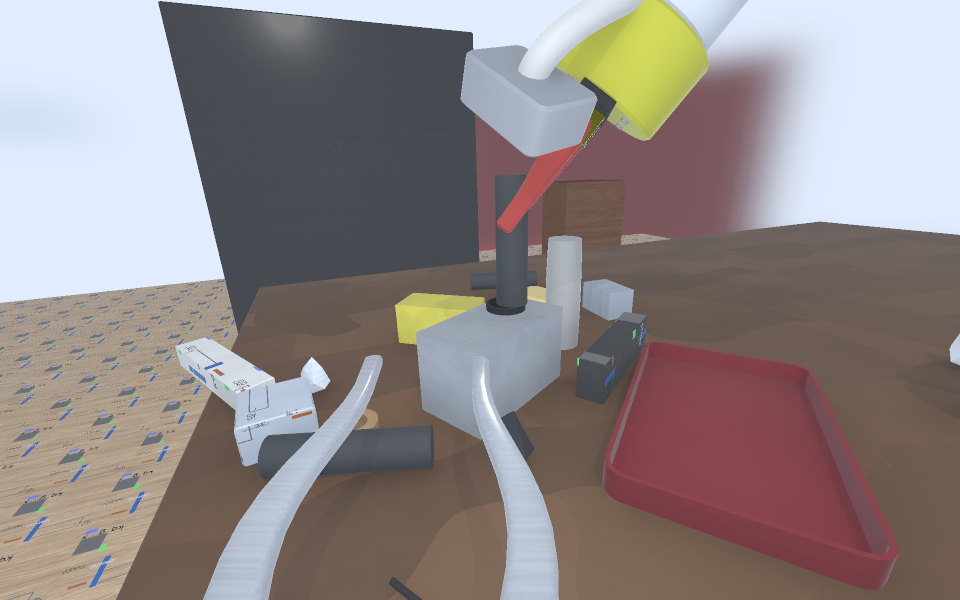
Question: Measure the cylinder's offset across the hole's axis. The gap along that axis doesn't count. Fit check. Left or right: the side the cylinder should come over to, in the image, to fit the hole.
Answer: Left
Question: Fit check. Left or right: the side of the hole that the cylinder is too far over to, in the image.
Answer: Right
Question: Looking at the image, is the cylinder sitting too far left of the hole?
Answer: No
